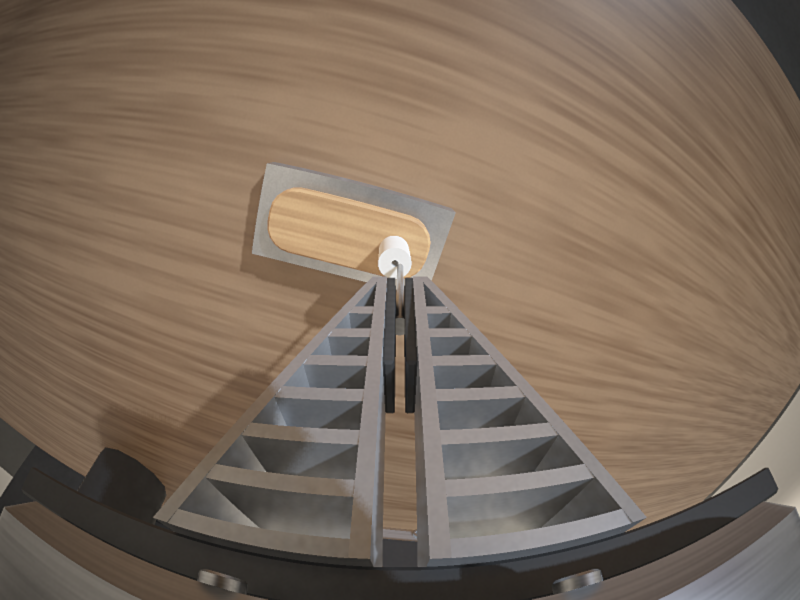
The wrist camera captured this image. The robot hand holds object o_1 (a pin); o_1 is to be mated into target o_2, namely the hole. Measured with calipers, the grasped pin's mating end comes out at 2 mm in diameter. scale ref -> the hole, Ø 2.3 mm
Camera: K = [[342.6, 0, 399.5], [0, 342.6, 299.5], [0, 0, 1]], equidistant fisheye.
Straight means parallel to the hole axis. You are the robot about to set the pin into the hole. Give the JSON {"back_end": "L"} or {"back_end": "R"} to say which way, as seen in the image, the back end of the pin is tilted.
{"back_end": "L"}

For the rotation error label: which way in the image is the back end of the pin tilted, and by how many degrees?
Left, 3°

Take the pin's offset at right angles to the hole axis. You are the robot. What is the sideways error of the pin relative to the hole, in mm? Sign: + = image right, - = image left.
+2 mm
